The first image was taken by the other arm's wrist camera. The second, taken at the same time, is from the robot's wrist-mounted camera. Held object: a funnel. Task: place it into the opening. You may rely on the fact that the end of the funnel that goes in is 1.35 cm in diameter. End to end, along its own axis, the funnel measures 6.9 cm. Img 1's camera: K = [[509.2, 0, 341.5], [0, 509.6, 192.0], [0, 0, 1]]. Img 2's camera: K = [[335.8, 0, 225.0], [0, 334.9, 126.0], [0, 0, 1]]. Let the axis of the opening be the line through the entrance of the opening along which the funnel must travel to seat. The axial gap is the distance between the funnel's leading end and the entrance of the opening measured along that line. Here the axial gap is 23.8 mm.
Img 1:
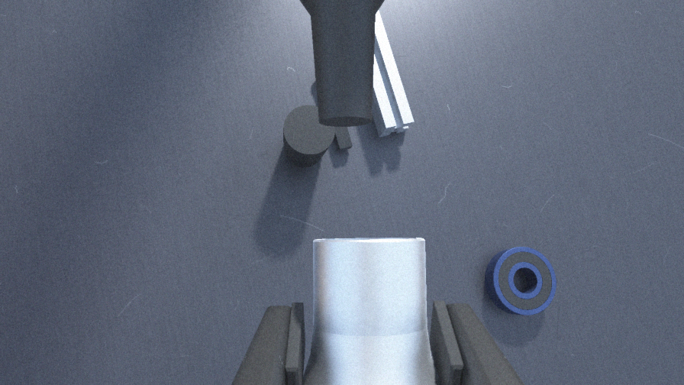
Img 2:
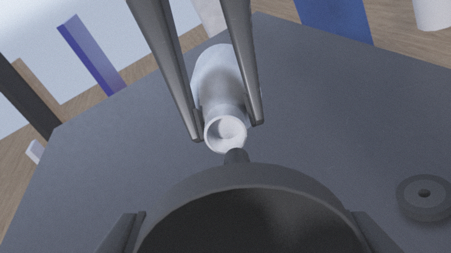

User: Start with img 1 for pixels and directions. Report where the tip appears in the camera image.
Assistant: [345, 122]

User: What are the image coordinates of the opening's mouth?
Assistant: [368, 238]

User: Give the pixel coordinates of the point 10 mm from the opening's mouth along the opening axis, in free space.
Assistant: [367, 188]

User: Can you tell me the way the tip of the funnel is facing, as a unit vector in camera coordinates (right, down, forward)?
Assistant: [0.02, 1.00, -0.05]

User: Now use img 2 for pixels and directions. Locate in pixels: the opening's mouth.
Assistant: [225, 135]

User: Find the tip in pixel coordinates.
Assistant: [236, 158]

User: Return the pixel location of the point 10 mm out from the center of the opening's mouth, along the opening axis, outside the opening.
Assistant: [225, 144]

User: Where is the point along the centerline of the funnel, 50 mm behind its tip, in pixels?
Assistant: [244, 236]

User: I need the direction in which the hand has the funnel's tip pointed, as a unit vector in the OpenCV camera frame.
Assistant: [-0.02, -0.38, 0.92]

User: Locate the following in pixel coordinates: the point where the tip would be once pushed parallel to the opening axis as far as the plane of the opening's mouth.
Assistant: [234, 135]

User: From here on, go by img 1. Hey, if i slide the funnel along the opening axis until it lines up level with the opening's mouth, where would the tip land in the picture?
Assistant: [346, 238]

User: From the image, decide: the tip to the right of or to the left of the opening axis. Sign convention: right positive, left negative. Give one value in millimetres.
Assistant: -4

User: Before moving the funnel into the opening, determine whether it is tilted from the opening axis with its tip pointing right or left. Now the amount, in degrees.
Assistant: right, 1 deg

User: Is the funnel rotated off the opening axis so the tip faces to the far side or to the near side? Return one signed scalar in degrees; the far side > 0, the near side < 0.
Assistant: +1

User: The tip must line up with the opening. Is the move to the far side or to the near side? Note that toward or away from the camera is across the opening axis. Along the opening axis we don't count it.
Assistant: near side
